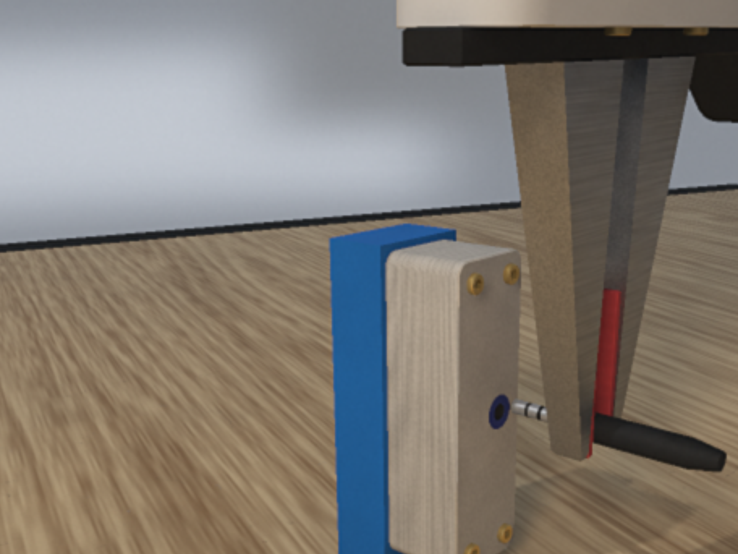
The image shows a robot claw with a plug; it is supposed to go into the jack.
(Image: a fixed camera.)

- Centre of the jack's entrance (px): (499, 411)
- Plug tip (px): (513, 405)
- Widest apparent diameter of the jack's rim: 17 px
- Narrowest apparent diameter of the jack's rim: 9 px
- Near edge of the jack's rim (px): (494, 410)
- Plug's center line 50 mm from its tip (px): (713, 459)
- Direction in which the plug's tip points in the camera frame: [-0.76, -0.19, 0.62]
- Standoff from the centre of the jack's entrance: 3.7 mm
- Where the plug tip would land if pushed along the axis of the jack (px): (500, 402)
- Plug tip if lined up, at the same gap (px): (511, 415)
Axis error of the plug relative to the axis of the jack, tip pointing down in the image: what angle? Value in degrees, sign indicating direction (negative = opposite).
0
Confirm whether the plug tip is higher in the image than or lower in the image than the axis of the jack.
Higher
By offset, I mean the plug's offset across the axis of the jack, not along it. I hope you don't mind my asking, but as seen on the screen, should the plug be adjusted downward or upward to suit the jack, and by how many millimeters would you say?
Downward, 2.3 mm
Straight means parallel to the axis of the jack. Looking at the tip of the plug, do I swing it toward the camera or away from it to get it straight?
Away
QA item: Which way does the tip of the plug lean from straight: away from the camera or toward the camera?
The tip leans 2° toward the camera.
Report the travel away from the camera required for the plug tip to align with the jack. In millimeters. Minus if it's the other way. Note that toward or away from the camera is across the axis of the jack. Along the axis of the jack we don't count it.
0.4
